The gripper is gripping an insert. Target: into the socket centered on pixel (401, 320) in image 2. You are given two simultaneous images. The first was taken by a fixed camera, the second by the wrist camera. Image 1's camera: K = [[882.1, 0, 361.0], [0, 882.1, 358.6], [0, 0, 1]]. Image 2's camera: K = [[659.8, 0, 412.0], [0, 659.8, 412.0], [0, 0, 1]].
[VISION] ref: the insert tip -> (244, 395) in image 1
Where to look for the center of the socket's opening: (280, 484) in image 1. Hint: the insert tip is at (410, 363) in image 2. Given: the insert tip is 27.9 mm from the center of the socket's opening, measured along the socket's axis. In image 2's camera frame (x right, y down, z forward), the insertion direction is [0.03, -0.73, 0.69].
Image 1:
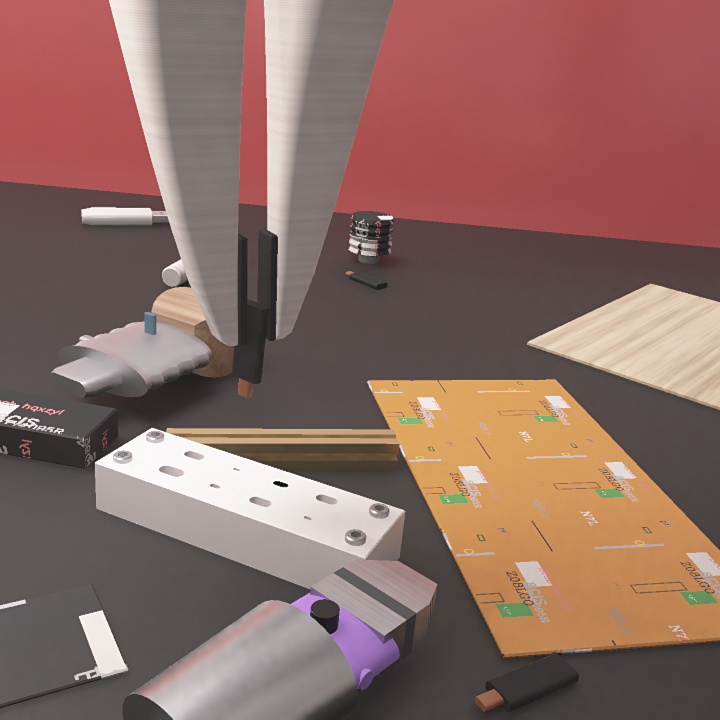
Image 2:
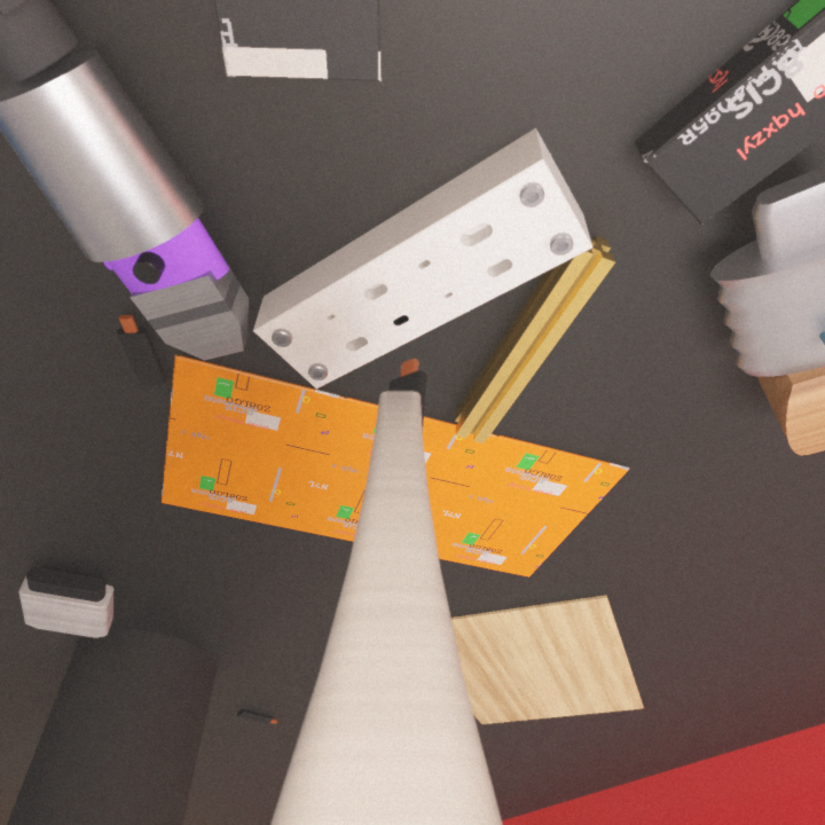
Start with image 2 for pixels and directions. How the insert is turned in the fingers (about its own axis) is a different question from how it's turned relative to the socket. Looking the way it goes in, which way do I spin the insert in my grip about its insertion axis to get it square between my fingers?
Clockwise
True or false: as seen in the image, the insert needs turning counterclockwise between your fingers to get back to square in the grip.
False
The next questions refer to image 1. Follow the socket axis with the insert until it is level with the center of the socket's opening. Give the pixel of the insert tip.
(241, 486)
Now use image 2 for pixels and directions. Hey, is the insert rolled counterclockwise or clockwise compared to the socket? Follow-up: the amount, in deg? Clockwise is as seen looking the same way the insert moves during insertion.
3.9 degrees clockwise
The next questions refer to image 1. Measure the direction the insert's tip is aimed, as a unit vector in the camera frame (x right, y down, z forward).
[-0.14, 0.90, 0.40]
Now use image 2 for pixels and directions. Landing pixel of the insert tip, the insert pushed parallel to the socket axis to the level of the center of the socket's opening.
(413, 287)
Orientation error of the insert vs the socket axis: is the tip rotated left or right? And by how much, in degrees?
2.6 degrees right
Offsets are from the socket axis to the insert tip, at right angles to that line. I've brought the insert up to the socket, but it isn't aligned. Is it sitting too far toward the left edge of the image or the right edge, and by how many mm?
The right edge, 2.7 mm
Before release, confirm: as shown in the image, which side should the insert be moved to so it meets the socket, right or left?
Left
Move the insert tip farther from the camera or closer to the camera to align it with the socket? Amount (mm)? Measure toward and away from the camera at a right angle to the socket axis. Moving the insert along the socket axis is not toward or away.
10.7 mm farther
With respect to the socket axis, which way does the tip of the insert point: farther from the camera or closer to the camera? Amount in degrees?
2.1 degrees closer
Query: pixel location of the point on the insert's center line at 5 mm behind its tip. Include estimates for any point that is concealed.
(408, 379)
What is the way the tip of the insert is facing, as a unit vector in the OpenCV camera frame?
[0.07, -0.75, 0.66]
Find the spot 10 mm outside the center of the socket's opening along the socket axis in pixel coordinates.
(399, 345)
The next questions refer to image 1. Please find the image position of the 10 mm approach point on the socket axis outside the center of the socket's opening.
(282, 452)
